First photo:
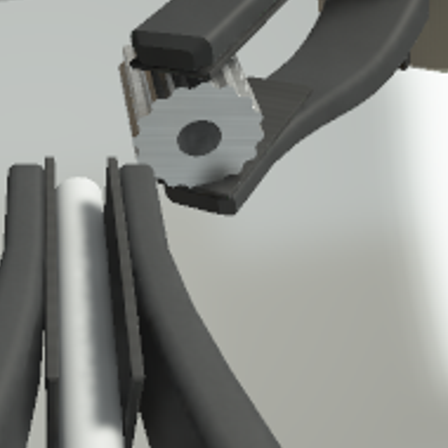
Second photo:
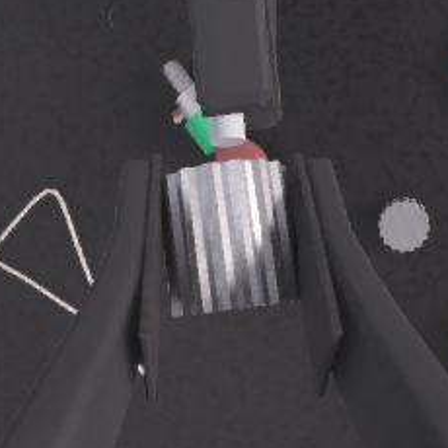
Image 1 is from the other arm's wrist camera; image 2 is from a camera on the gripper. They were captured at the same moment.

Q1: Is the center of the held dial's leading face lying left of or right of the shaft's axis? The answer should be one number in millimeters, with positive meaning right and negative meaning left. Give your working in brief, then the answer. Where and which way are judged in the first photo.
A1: Leading end at (199, 138), shaft at (77, 196)
Gap along the axis ≈ 12.2 mm
Pushed straight on, it lands at (212, 183)
Its miss has a component of 135.8 px right
Scale that way ≈ 6.55 px/mm
Offset = 135.8 / 6.55 = 20.7 mm
So: 20.7
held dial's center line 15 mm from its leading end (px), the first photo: (183, 88)
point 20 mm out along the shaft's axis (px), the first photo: (73, 124)
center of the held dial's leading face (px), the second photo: (221, 176)
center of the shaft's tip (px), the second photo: (227, 142)
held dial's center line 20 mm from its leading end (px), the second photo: (236, 293)
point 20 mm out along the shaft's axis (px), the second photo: (234, 237)
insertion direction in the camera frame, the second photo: [-0.05, -0.98, 0.20]
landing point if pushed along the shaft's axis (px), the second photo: (216, 109)

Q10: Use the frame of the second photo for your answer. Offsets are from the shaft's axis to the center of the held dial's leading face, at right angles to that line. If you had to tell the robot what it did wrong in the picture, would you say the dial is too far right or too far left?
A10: I'd say it's too far left.

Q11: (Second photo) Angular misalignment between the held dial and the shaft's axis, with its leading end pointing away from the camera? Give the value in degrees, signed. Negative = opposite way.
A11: -1
